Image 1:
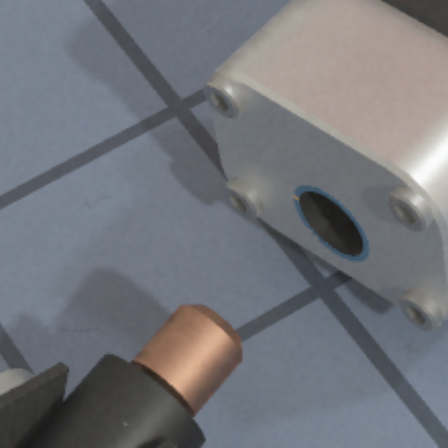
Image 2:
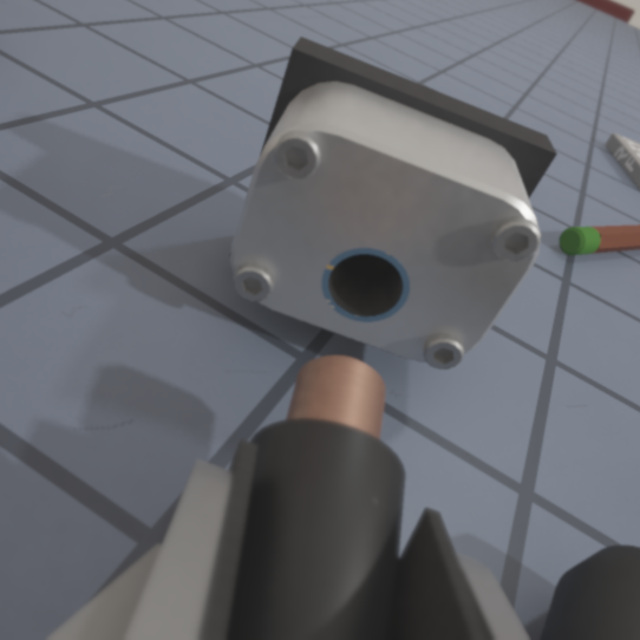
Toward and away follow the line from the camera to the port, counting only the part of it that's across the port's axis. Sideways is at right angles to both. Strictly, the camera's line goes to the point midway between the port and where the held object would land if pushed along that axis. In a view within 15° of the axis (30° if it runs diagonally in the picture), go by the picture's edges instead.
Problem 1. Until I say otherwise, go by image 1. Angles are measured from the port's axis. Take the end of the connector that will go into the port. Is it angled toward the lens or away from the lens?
Toward the lens
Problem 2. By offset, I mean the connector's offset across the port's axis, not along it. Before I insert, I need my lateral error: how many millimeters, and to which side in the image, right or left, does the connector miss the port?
1.3 mm, left
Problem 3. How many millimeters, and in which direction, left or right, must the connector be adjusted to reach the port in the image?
1.3 mm, right
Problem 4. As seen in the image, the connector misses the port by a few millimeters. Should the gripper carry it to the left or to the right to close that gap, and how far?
To the right, 1.3 mm
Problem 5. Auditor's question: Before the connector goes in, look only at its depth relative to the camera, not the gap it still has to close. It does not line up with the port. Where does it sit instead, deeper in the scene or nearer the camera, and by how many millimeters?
Deeper in the scene, 0.9 mm
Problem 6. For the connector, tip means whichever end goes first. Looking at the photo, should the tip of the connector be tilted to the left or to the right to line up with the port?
To the right.
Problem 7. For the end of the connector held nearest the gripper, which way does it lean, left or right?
right
